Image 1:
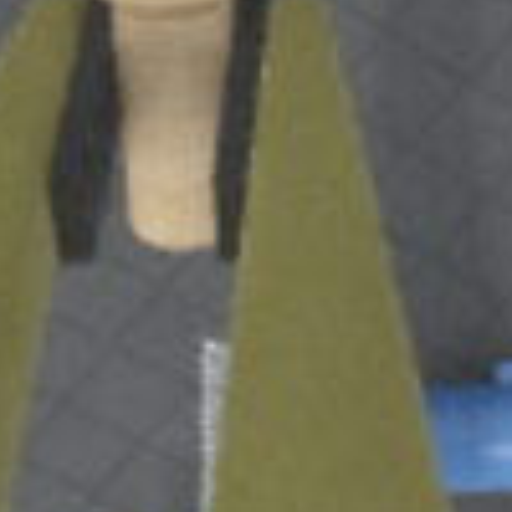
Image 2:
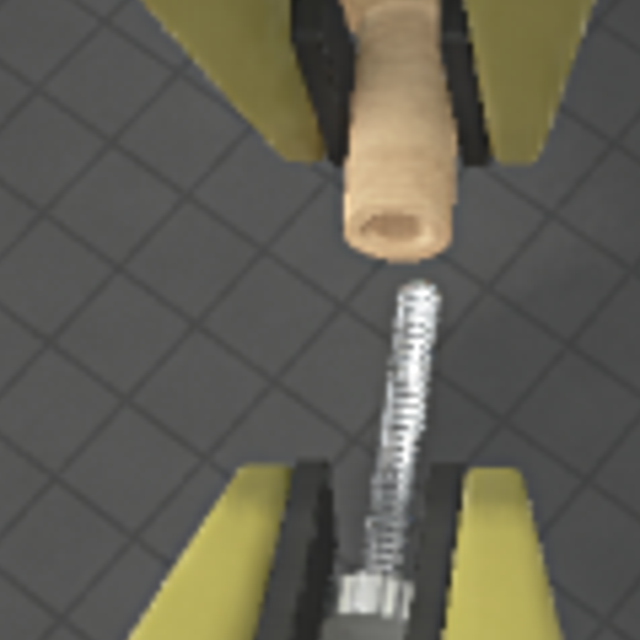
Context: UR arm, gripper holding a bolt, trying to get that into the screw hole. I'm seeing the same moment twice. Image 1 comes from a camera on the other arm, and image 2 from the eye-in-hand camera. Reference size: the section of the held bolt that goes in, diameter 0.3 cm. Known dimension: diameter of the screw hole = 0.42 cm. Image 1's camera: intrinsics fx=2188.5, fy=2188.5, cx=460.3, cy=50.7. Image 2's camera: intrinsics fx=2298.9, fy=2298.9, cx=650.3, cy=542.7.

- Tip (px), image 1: (223, 335)
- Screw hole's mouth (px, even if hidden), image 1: (187, 216)
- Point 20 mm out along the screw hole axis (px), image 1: (203, 433)
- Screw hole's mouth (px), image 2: (397, 232)
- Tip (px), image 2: (420, 292)
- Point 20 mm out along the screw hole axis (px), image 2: (380, 472)
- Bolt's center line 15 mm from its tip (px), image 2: (395, 472)
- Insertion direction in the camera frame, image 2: [0.01, -0.91, 0.41]
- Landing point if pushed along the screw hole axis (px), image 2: (426, 202)
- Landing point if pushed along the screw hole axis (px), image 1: (217, 249)
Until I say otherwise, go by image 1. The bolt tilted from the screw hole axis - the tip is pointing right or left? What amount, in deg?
4° right
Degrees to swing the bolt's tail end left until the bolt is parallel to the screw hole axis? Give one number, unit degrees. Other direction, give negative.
-4
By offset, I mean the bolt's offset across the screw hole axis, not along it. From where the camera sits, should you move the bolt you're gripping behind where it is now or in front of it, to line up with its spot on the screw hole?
Behind
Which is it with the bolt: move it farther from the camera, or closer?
Move it farther from the camera, 4.5 mm.
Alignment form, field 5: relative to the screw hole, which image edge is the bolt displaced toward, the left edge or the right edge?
Right edge
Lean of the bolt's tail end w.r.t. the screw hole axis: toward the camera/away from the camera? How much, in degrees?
Can't tell exactly from this view: somewhere between 17° toward and 18° away. I'd look again from closer, or from another side.
